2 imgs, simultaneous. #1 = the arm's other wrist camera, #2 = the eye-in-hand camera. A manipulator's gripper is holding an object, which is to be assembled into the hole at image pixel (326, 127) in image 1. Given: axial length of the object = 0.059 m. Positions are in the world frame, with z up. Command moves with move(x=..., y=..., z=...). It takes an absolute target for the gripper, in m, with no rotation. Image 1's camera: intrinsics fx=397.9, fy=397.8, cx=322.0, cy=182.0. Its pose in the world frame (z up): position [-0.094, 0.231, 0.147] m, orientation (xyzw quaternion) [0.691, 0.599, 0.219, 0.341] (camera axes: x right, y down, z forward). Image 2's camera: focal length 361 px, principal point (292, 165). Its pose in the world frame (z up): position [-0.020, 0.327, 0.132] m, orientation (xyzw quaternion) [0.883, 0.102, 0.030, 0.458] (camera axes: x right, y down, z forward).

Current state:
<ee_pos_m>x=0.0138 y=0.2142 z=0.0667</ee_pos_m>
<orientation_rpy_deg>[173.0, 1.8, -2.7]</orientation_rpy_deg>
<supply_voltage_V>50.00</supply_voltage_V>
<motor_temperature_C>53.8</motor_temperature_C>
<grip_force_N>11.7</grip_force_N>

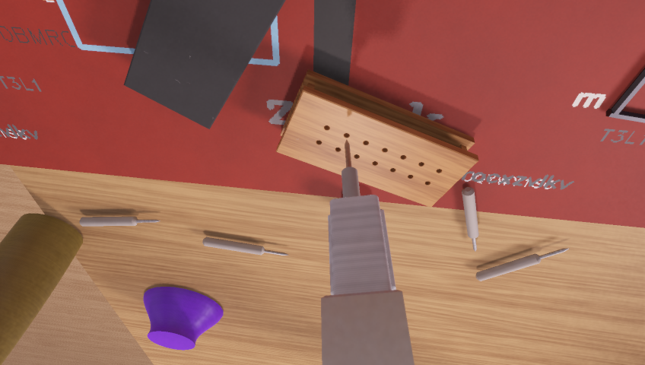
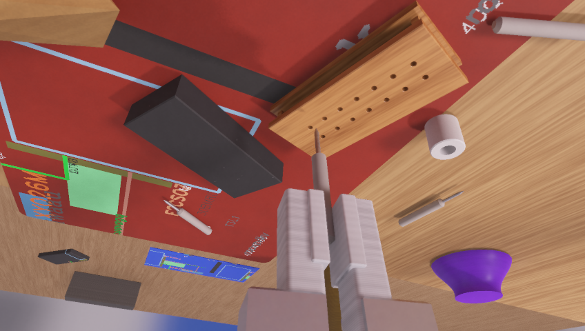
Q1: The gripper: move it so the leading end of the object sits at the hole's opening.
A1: move(x=0.0132, y=0.2052, z=0.0589)

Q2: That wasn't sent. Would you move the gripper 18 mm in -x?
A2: move(x=-0.0042, y=0.2142, z=0.0667)
